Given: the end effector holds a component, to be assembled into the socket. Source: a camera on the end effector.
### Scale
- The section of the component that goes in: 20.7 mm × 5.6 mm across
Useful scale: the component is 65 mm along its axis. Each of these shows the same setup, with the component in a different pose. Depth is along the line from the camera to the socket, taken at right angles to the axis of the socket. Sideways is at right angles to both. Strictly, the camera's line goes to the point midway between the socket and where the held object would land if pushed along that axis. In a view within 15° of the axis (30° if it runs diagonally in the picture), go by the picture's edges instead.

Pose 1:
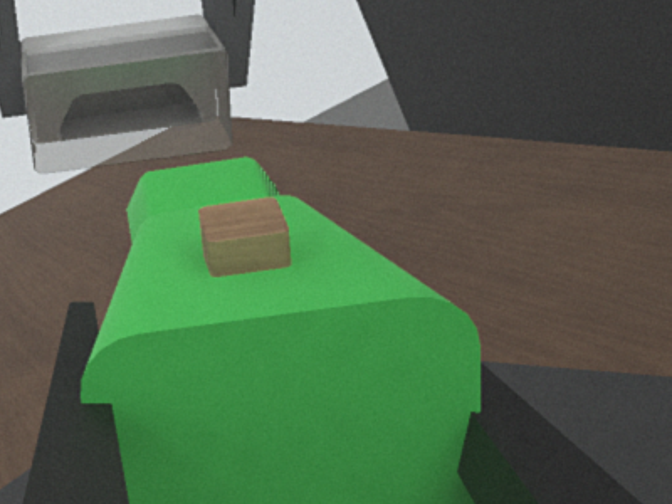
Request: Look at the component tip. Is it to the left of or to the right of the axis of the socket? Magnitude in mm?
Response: right, 6.1 mm

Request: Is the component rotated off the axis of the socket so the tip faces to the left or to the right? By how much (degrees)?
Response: right, 3 deg

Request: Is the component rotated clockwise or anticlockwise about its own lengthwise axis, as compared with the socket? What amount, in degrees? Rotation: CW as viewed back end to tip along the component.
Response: anticlockwise, 2 deg

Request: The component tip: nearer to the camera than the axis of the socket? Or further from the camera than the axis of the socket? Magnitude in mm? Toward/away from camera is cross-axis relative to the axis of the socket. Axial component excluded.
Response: further, 3.7 mm
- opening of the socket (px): [128, 113]

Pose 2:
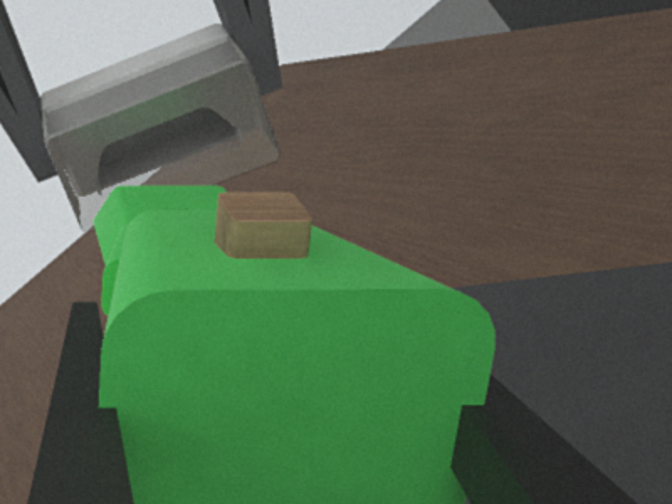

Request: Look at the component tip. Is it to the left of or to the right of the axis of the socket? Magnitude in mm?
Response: left, 2.1 mm

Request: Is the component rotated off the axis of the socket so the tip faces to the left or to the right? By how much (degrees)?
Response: left, 2 deg

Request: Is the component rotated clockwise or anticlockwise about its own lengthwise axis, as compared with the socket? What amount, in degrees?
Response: clockwise, 23 deg

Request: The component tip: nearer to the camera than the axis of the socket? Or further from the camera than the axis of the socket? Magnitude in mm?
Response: further, 1.7 mm
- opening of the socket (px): [163, 149]

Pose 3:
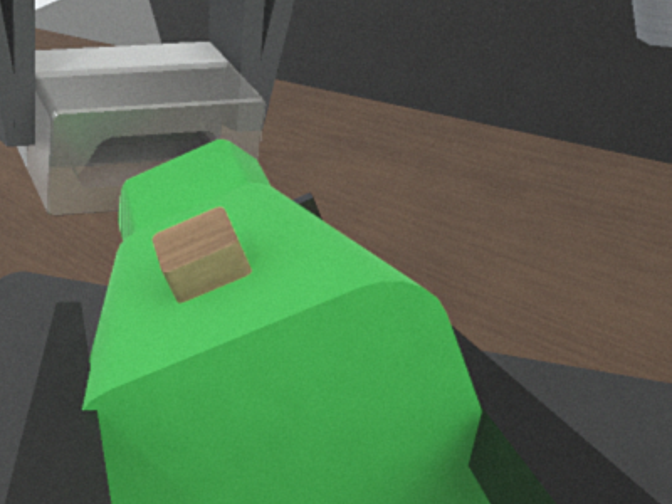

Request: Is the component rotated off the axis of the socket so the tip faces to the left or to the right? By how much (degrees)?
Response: right, 6 deg

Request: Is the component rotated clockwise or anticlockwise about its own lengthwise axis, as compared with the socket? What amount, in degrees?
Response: anticlockwise, 27 deg

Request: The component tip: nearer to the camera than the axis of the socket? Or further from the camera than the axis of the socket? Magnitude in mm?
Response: nearer, 2.7 mm
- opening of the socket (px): [156, 158]

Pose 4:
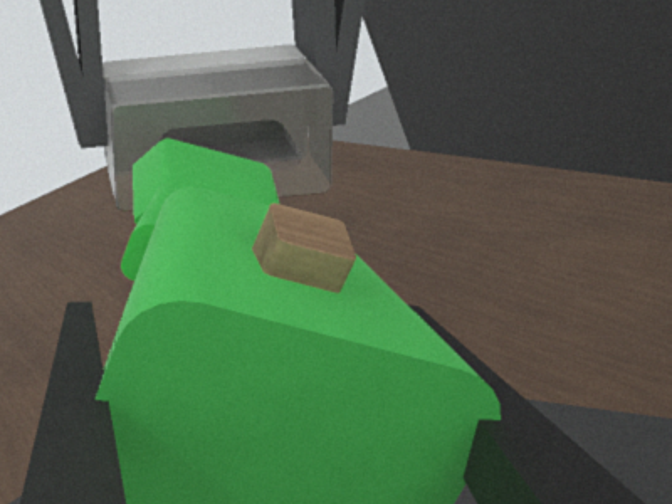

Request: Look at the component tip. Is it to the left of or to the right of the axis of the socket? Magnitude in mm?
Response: left, 2.7 mm

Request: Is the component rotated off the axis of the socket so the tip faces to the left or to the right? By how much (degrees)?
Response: right, 7 deg

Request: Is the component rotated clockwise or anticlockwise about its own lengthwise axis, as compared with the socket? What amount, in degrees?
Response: clockwise, 20 deg

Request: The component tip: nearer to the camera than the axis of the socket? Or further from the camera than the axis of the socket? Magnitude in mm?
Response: nearer, 3.7 mm
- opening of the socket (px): [222, 150]

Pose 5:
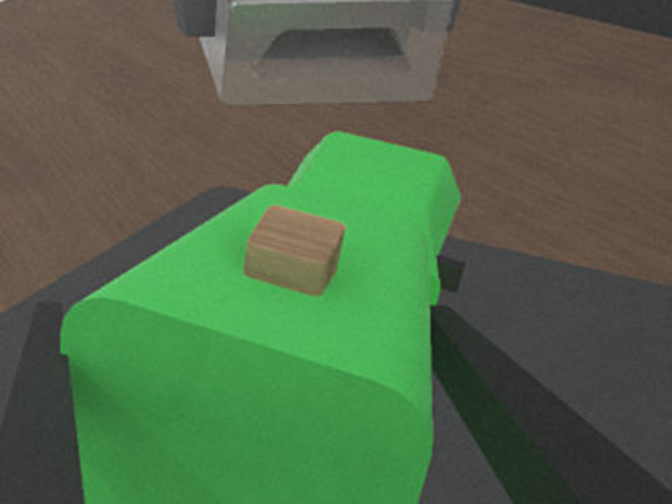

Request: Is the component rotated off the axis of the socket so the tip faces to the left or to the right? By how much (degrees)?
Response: right, 24 deg

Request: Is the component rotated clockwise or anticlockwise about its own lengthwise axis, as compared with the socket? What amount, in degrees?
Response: clockwise, 1 deg

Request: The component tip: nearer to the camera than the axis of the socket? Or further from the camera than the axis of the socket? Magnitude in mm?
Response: further, 3.7 mm
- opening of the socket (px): [334, 53]

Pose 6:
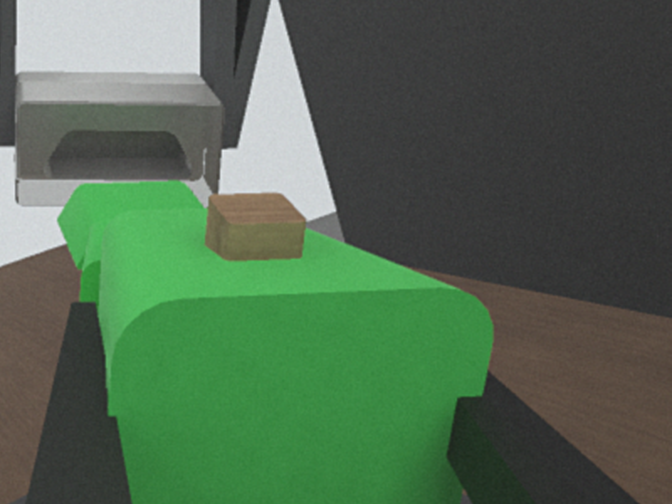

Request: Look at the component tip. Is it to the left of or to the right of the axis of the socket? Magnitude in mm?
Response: left, 0.6 mm

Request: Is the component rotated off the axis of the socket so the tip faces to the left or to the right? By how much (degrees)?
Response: left, 5 deg

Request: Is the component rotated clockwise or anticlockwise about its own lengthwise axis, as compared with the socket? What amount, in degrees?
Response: 0 deg

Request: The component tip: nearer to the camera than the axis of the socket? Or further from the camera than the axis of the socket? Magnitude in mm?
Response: nearer, 0.3 mm
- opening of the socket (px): [118, 155]

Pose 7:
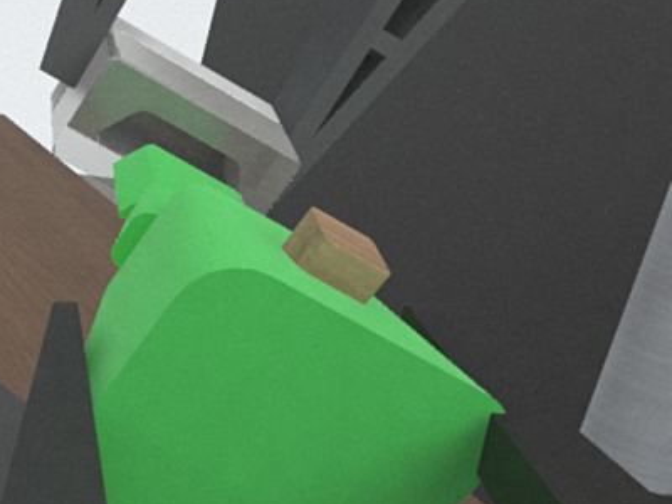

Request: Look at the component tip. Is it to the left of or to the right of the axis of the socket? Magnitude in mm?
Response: right, 0.1 mm

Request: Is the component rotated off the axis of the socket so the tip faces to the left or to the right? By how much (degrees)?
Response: 0 deg

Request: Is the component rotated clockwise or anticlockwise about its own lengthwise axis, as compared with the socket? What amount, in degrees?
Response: 0 deg

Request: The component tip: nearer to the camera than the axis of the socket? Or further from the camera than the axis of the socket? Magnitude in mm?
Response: further, 0.9 mm
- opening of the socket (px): [177, 158]

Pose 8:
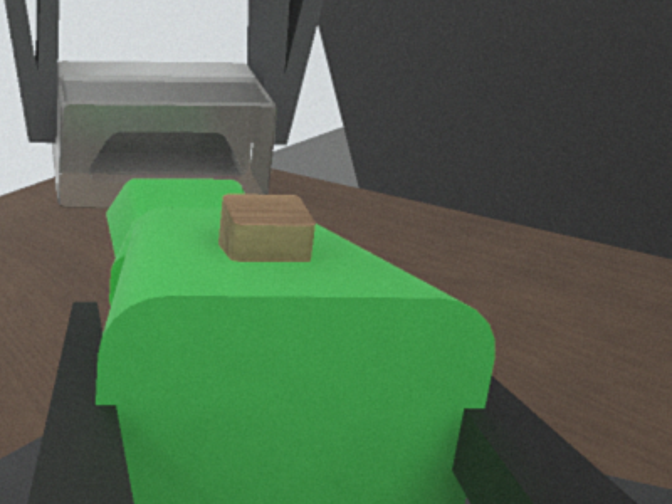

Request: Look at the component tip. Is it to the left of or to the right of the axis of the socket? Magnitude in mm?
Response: 0.0 mm

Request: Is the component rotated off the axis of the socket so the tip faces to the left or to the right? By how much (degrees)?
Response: 0 deg

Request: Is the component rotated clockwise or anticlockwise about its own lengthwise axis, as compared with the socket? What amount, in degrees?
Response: 0 deg

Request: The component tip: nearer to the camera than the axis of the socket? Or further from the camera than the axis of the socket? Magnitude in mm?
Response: 0.0 mm
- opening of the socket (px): [166, 157]
